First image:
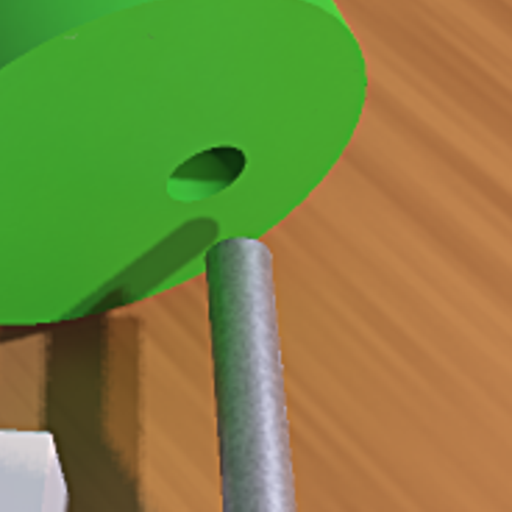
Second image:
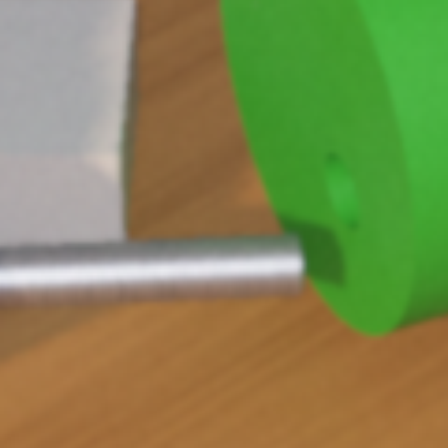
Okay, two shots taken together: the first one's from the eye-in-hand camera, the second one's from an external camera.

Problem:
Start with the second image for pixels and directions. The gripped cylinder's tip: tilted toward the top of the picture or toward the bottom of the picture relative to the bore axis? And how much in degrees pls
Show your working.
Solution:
Tip at (300, 264)
20 mm back along its center line: (83, 274)
If it were straight, that would be at (99, 325)
The difference has a component of 53.9 px toward the top of the picture
At about 11.0 px/mm, that's 53.9 / 11.0 = 4.9 mm
Its rear end leans asin(4.9 / 20) = 14° that way, so its tip points toward the bottom of the picture
=> Down, 14°

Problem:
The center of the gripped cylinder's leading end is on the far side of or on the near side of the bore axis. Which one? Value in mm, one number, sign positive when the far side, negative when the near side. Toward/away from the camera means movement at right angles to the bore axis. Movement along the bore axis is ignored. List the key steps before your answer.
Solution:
The second image: tip at (300, 264), bore at (342, 191)
The first image: tip at (237, 253), bore at (206, 174)
Let g be the gap along the axis, d the offset away from the second image's camera, and s the offset downward in the second image
s ≈ 5.3 mm
In the second image it looks 5.6 mm out along the axis: 0.95 g + 0.32 d = 5.6
In the first image it looks -0.6 mm across the axis (right is positive): -0.85 d + 0.53 s = -0.6
Solving: g = 4.5 mm, d = 4.0 mm
=> 4.0

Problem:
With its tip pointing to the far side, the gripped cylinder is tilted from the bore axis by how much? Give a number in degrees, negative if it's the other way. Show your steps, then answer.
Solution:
If it were straight, the gripped cylinder would be seen about 72° from end-on
It's seen about 85° from end-on
Its rear end leans 85 - 72 = 13° to the far side, so its tip points to the near side
=> -13
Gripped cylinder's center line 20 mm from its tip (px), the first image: (256, 471)
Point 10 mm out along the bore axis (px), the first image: (252, 269)
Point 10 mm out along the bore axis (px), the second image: (242, 221)
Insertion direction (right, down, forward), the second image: [0.91, -0.26, 0.32]
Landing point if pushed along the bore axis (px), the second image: (345, 251)
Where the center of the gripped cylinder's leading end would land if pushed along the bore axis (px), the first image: (217, 212)

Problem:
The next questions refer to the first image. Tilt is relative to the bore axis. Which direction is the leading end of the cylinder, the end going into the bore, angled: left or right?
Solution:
right

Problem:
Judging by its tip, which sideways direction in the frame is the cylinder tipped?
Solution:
Right
